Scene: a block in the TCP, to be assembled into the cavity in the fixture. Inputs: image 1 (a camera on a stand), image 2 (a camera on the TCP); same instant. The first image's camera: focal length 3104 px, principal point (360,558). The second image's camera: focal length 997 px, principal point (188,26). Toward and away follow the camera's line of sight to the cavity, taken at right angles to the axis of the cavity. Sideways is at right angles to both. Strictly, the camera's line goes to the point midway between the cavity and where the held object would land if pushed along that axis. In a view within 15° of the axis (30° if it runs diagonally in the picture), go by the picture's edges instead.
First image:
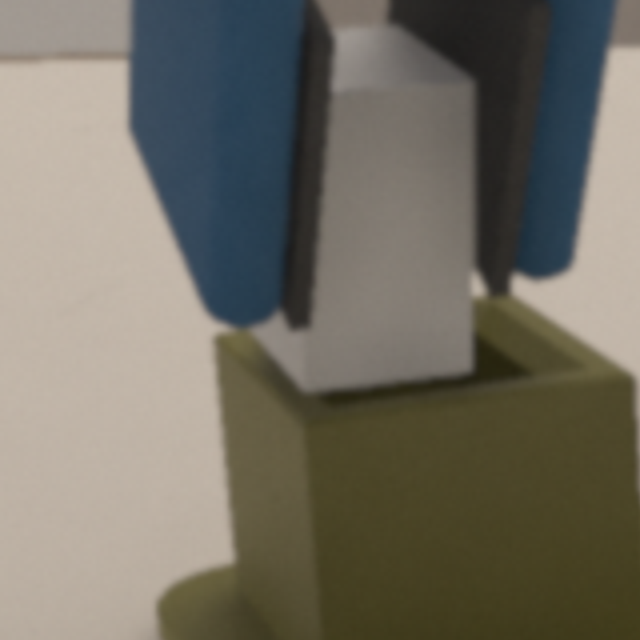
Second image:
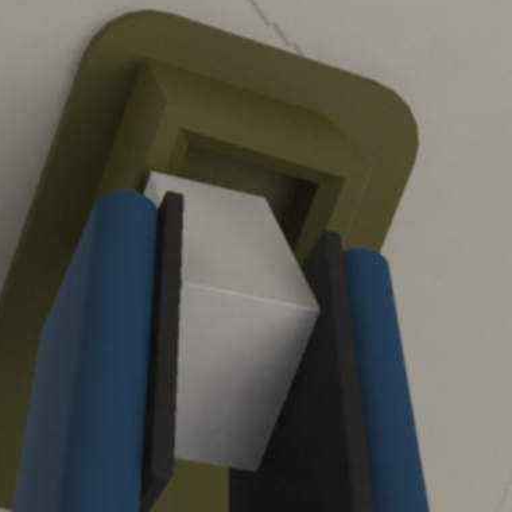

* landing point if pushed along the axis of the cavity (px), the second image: (182,249)
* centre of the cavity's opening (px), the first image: (414,351)
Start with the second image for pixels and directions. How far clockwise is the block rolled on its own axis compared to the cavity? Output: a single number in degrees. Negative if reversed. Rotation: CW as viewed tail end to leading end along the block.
-3
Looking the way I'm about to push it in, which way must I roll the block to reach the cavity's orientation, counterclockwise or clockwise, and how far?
Clockwise, 3°.
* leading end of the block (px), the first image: (353,346)
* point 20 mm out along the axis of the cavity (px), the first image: (393,68)
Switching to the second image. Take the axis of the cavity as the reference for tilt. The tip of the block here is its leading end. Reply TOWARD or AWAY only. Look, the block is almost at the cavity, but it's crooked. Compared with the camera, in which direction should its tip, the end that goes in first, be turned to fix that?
AWAY
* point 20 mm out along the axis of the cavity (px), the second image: (271,349)
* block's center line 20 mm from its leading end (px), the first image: (350,65)
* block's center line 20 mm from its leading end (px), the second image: (220,377)
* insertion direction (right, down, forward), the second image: [-0.15, -0.17, 0.97]
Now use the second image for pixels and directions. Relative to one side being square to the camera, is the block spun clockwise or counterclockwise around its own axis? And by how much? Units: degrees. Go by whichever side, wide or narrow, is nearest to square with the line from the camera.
clockwise, 33 degrees
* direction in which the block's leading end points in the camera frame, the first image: [0.01, 0.92, 0.40]
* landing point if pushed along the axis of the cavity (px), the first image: (354,363)
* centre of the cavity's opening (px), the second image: (227,253)
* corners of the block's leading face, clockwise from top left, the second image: (151,170), (264,197), (214,332), (104,310)
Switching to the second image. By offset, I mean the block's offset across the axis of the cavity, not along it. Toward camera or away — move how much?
2.4 mm away from the camera.
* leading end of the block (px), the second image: (184,254)
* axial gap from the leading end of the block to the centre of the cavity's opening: 1.2 mm
